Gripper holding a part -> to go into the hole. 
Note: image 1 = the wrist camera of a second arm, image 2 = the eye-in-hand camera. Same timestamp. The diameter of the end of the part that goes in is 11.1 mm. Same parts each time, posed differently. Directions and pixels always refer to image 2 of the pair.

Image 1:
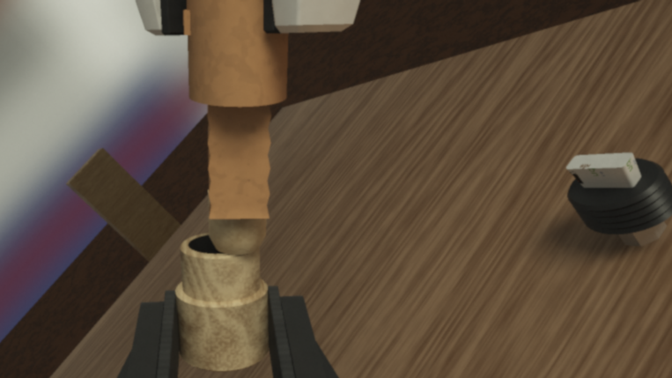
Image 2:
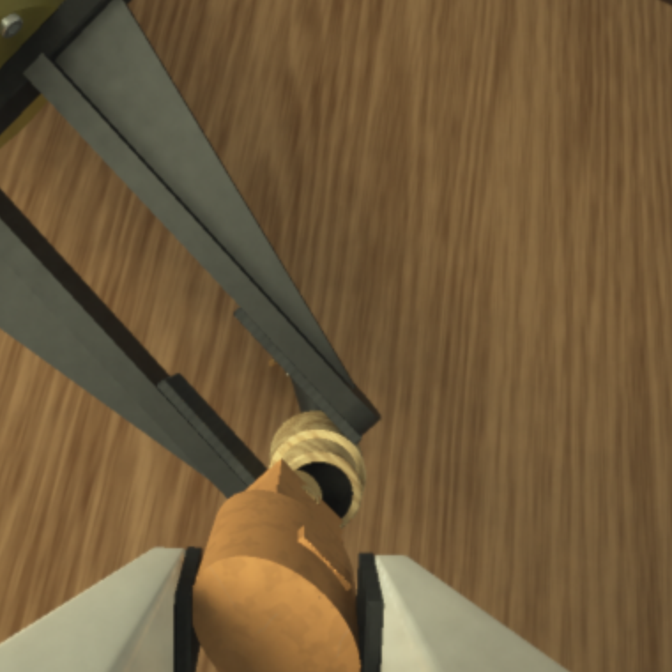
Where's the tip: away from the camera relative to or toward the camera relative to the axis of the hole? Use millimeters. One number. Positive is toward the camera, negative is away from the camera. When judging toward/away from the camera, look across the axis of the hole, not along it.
0
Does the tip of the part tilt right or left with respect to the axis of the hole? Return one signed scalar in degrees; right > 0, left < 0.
2
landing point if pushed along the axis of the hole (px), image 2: (291, 492)

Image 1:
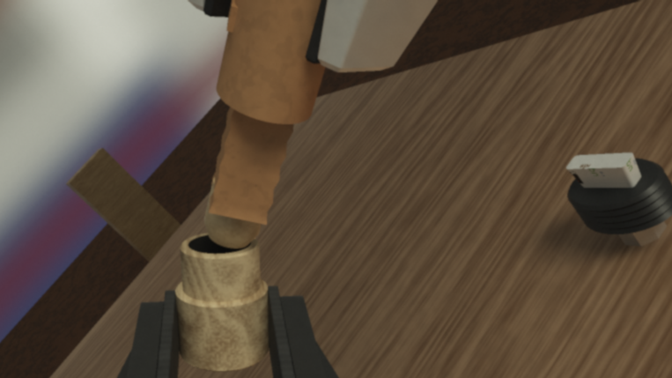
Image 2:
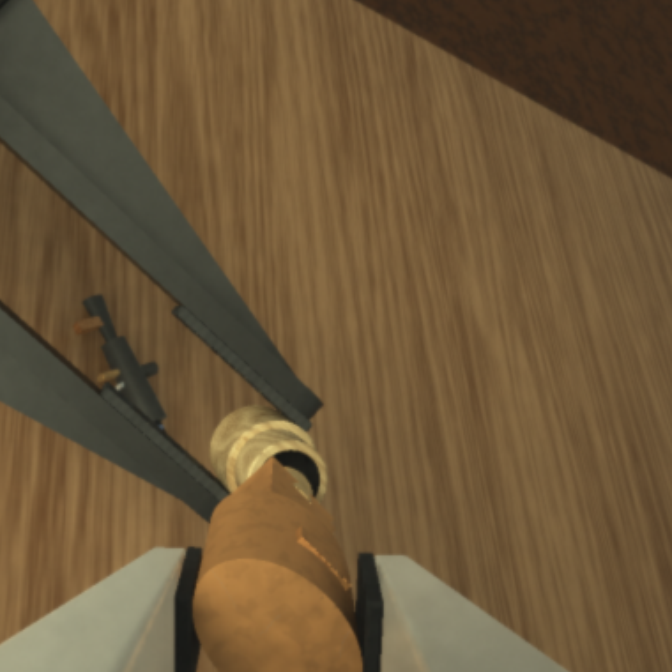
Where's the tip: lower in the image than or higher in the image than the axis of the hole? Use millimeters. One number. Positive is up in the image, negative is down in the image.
-1
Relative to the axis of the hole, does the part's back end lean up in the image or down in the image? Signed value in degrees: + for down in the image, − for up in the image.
2
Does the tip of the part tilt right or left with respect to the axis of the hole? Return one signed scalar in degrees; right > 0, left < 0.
18
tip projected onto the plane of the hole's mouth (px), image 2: (279, 488)

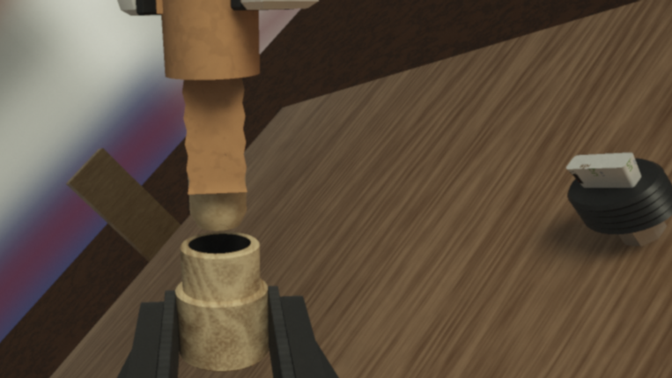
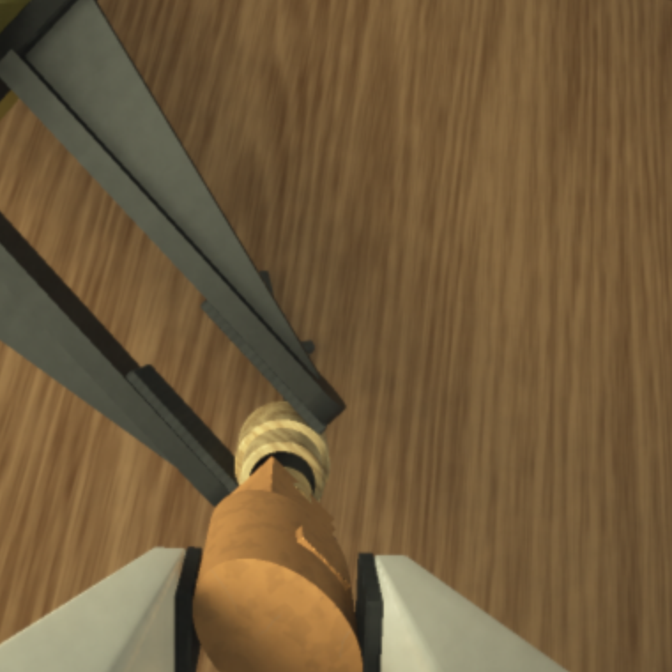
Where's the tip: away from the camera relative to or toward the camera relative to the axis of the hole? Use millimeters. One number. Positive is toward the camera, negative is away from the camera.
0
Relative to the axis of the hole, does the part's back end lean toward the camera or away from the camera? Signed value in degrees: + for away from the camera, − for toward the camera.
0
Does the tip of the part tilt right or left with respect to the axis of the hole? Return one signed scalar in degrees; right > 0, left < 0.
0
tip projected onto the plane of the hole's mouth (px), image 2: (281, 483)

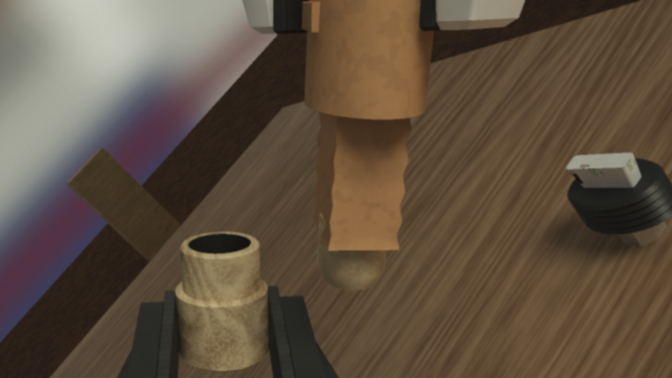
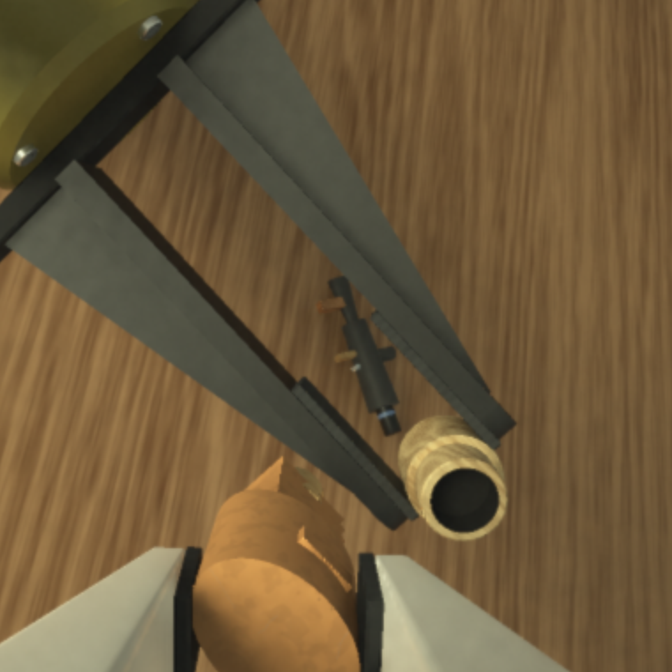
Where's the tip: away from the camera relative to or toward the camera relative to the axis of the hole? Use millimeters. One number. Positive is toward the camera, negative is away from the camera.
10
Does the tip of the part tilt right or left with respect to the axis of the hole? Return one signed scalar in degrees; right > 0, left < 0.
3
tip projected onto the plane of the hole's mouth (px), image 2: (293, 489)

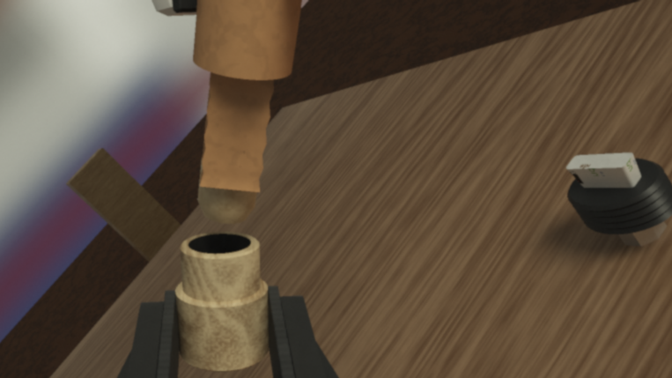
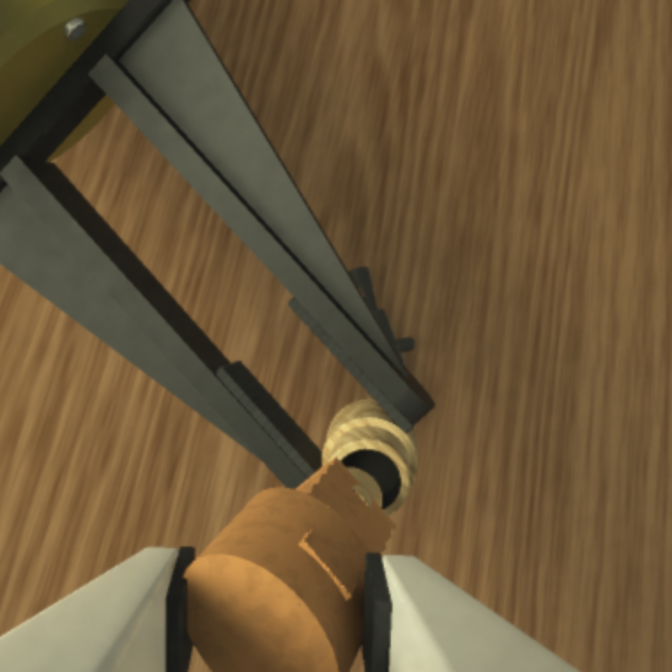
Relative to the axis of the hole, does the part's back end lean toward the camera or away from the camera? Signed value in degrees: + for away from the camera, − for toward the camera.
2
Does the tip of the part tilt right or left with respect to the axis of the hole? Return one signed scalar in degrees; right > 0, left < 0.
11
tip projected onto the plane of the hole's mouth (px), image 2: (356, 479)
